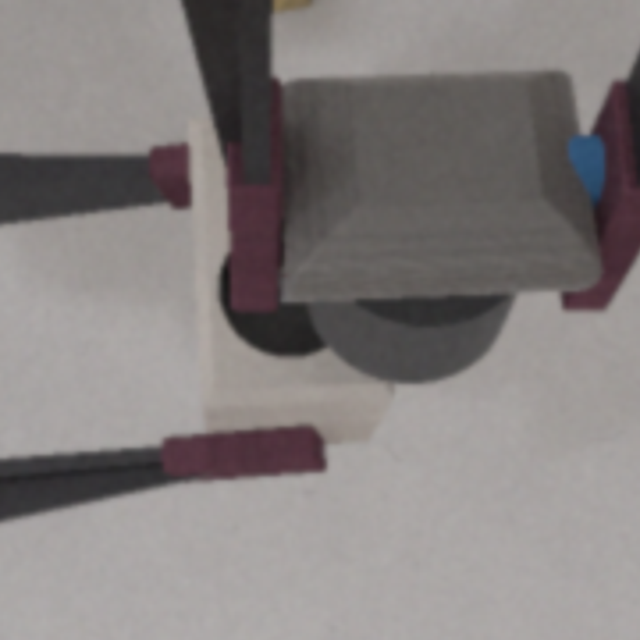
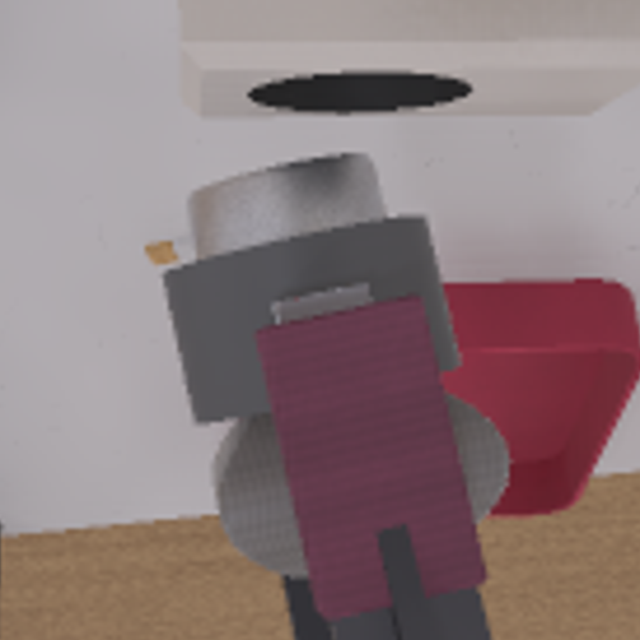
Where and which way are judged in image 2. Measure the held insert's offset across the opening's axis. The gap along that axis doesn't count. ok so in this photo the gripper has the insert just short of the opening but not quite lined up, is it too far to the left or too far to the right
too far to the left

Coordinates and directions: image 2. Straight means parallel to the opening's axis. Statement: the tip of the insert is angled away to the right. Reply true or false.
false

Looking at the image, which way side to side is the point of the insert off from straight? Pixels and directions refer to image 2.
Left

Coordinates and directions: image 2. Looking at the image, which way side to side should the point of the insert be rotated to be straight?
Right

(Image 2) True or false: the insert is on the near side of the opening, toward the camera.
False

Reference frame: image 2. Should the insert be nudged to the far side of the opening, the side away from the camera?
No

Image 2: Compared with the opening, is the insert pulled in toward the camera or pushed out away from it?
Pushed out
